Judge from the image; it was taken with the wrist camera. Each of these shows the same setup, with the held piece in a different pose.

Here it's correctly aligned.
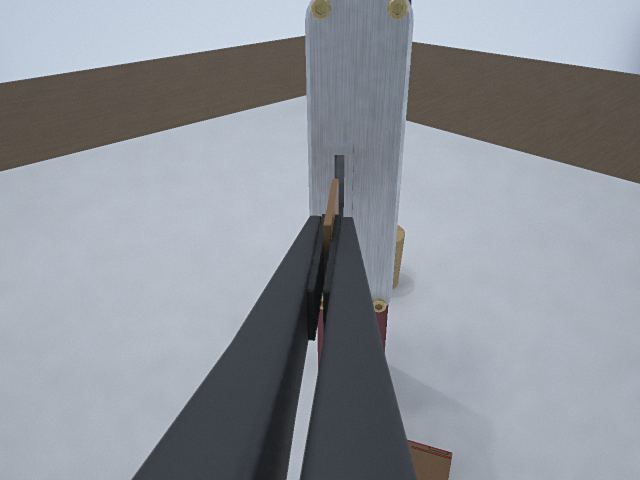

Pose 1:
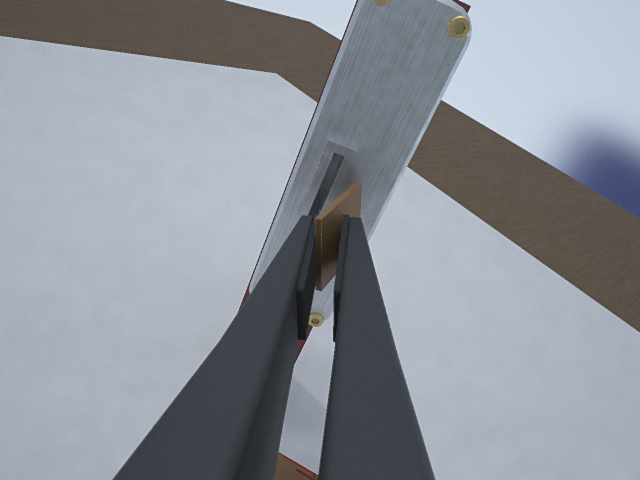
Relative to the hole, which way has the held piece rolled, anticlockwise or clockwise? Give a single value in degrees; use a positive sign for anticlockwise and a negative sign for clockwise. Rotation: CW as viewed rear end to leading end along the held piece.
21

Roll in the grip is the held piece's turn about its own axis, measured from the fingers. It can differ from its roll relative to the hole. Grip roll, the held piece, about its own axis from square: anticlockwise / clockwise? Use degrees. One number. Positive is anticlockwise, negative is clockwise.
0

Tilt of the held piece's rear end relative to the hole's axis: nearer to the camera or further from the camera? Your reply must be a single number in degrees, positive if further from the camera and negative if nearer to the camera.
0

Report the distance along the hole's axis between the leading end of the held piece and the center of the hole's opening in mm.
4 mm

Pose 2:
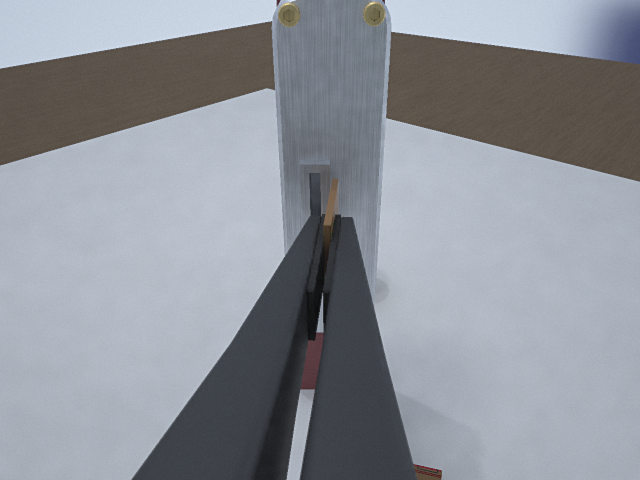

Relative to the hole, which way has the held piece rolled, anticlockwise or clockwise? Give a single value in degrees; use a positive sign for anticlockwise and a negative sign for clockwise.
0

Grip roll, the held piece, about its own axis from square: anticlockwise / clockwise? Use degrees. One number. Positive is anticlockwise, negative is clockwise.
0

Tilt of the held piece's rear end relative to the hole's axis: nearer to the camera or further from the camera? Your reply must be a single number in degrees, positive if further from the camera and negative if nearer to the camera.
-1

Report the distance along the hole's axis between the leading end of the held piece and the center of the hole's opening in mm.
2 mm

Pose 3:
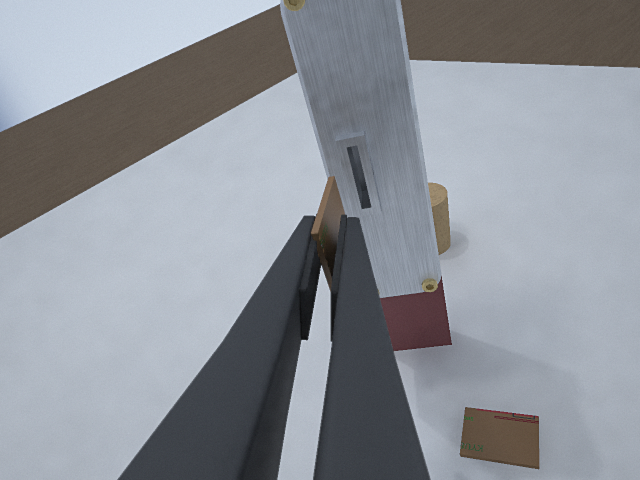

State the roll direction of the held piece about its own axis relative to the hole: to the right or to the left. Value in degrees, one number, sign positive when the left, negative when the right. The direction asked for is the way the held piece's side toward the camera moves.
1

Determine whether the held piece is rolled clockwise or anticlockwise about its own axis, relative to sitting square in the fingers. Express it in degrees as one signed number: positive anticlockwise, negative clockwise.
14

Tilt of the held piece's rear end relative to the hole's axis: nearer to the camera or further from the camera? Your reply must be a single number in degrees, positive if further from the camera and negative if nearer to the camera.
1

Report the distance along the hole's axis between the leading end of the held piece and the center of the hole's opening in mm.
12 mm

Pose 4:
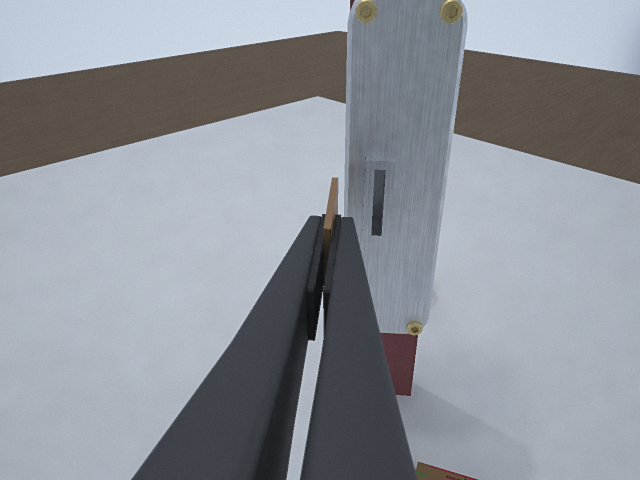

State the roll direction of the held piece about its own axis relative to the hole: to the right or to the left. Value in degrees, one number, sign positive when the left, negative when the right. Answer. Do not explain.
0

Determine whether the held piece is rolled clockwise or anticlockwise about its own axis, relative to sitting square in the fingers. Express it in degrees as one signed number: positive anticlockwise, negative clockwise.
0

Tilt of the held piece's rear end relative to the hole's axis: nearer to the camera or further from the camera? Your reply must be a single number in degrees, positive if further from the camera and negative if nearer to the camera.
3

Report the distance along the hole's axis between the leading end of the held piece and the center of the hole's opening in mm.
5 mm
